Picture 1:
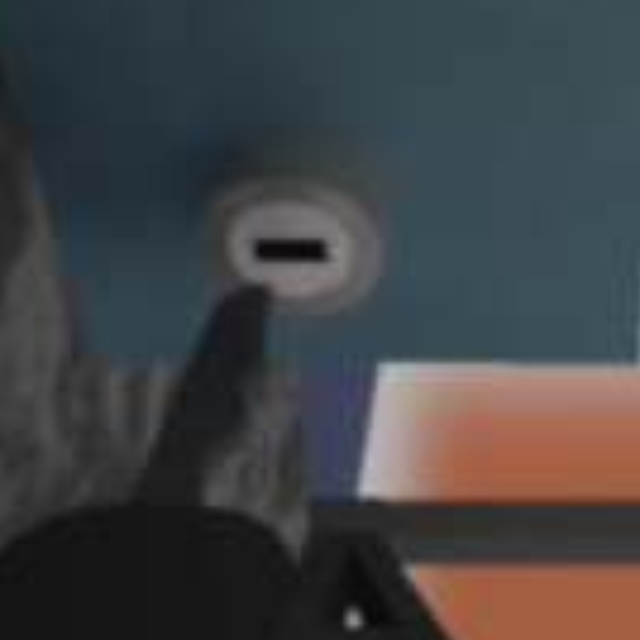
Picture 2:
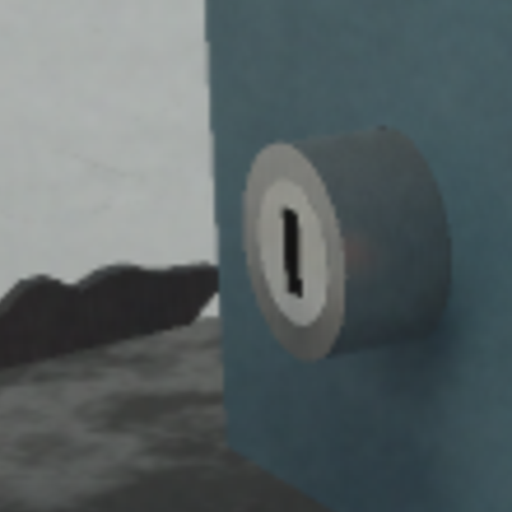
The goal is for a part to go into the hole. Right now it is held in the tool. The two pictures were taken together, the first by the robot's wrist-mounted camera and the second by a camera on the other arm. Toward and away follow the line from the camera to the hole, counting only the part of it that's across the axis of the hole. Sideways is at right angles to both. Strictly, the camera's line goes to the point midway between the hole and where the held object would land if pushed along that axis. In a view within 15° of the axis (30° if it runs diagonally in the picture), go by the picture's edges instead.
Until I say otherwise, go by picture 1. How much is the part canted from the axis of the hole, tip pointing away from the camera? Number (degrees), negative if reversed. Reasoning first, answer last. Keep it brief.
If it were straight, the part would be seen about 45° from end-on
It's seen about 47° from end-on
Its rear end leans 47 - 45 = 2° away from the camera, so its tip points towards the camera
So: -2
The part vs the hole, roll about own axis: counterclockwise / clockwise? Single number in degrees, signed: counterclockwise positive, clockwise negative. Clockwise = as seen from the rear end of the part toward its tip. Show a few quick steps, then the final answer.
Across its tip, its midline runs from (251, 291) to (272, 292)
Matched to the hole, that would run from (251, 291) to (272, 292)
So it's rolled about 0°
So: 0
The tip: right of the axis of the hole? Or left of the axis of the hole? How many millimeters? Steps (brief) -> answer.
Tip at (262, 291), hole at (290, 250)
Gap along the axis ≈ 7.5 mm
Pushed straight in, it lands at (278, 242)
Its miss has a component of 14.0 px left
Scale that way ≈ 9.51 px/mm
Offset = 14.0 / 9.51 = 1.5 mm
So: Left, 1.5 mm
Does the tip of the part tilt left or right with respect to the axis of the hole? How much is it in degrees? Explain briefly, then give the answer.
Tip at (262, 291)
30 mm back along its center line: (155, 560)
If it were straight, that would be at (173, 558)
The difference has a component of 16.6 px left
At about 13.15 px/mm, that's 16.6 / 13.15 = 1.3 mm
Its rear end leans asin(1.3 / 30) = 2° that way, so its tip points right
So: Right, 2 degrees
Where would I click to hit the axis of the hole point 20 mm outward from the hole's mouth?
(245, 394)
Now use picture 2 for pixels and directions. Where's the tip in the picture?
(212, 275)
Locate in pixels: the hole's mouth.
(292, 252)
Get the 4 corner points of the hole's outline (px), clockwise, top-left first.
(282, 205), (299, 212), (302, 299), (286, 291)
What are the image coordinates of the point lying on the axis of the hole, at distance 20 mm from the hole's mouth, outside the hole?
(87, 287)
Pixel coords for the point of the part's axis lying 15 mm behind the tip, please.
(58, 311)
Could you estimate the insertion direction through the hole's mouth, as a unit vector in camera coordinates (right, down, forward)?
[0.90, -0.16, 0.40]
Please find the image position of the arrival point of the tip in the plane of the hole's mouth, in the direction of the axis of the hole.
(287, 262)
